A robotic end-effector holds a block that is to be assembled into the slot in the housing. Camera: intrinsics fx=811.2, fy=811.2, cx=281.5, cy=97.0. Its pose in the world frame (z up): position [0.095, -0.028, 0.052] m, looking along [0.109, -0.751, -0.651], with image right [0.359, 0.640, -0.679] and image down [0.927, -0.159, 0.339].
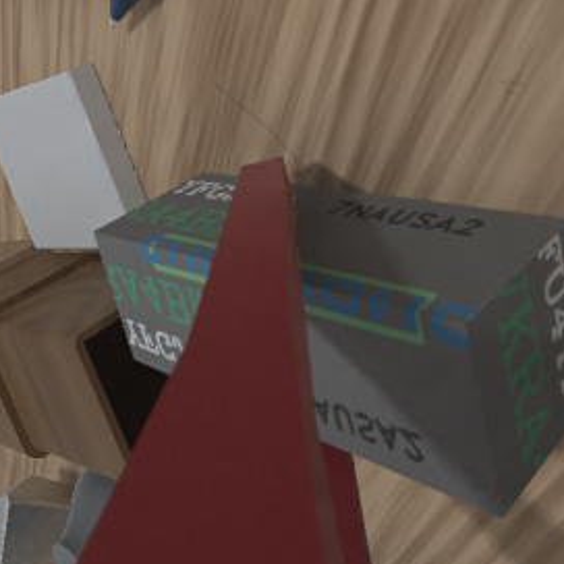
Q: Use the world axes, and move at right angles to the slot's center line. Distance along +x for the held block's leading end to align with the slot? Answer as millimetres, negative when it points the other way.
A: 19.3
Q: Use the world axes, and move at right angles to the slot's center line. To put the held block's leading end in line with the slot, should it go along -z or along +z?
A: +z
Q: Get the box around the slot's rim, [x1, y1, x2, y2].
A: [82, 265, 253, 482]
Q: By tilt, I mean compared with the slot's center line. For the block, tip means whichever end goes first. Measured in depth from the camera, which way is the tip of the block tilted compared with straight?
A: Toward the camera
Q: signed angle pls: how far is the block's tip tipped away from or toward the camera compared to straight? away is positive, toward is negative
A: -6°
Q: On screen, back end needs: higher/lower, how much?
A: Higher, 9°
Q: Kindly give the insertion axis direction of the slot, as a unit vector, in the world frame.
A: [0.00, -1.00, 0.00]
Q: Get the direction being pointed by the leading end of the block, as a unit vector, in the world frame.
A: [-0.18, -0.98, 0.00]
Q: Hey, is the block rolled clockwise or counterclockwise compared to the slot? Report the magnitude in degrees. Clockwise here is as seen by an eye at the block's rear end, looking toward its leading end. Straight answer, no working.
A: 0°
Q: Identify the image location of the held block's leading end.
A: [169, 262]
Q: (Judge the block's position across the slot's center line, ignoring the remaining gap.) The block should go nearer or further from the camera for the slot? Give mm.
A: Further, 6.9 mm.
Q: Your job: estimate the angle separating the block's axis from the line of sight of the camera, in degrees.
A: 38°
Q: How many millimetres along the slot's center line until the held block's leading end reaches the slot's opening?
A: 5.3 mm
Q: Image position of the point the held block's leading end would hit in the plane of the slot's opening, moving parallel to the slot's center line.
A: [154, 262]
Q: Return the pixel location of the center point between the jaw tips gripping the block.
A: [292, 273]
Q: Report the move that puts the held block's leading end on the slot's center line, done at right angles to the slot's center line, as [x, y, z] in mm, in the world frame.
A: [19.3, 0.0, 4.5]
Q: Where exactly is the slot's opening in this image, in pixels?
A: [174, 368]
